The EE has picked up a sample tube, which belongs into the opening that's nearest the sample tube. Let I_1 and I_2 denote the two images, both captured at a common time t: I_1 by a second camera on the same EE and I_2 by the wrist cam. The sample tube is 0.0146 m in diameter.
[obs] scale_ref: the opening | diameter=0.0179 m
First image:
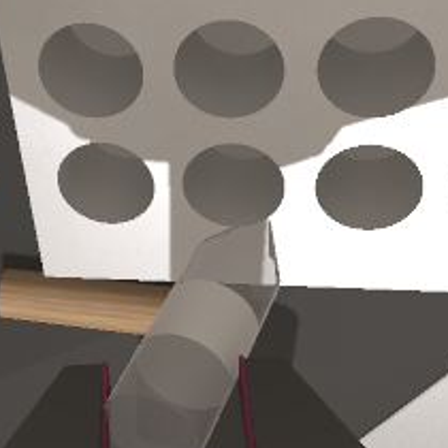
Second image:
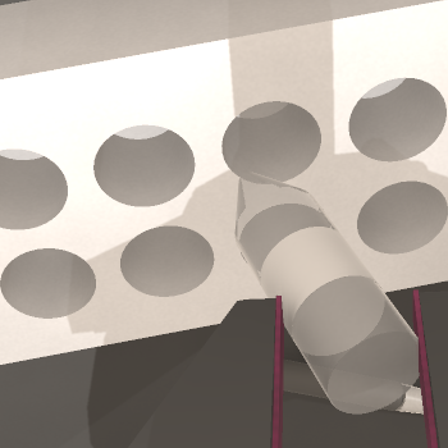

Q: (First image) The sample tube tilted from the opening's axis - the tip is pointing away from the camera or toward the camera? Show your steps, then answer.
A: If it were straight, the sample tube would be seen about 38° from end-on
It's seen about 41° from end-on
Its rear end leans 41 - 38 = 3° away from the camera, so its tip points toward the camera
=> toward

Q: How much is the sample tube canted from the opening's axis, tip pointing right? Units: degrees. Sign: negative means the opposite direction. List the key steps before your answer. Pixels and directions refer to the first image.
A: Tip at (260, 223)
30 mm back along its center line: (198, 343)
If it were straight, that would be at (245, 349)
The difference has a component of 48.1 px left
At about 6.92 px/mm, that's 48.1 / 6.92 = 7.0 mm
Its rear end leans asin(7.0 / 30) = 13° that way, so its tip points right
=> 13

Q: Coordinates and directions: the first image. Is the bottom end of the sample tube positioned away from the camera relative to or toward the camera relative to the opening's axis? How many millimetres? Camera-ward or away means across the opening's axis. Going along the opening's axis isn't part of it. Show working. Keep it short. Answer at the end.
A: The first image: tip at (260, 223), opening at (233, 186)
The second image: tip at (248, 181), opening at (271, 143)
Let g be the gap along the axis, d the offset away from the first image's camera, and s the offset to the right in the first image
s ≈ 5.5 mm
In the first image it looks 5.4 mm out along the axis: 0.59 g + 0.81 d - 0.02 s = 5.4
In the second image it looks 5.1 mm out along the axis: 0.59 g - 0.79 d - 0.18 s = 5.1
Solving: g = 9.8 mm, d = -0.4 mm
=> toward, 0.4 mm

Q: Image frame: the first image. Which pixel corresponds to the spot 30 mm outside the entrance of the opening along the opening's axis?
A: (215, 300)

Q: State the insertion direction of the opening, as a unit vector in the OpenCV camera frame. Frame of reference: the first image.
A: [0.20, -0.63, 0.75]

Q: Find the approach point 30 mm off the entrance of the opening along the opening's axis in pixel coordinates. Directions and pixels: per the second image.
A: (300, 253)

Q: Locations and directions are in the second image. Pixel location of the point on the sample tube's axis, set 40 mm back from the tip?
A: (349, 333)

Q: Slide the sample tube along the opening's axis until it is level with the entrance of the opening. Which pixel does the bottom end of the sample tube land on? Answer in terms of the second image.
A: (241, 147)

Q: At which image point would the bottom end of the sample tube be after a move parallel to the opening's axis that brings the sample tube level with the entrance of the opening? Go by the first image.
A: (264, 188)

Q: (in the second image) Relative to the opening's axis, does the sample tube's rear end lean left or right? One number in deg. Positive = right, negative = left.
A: 14
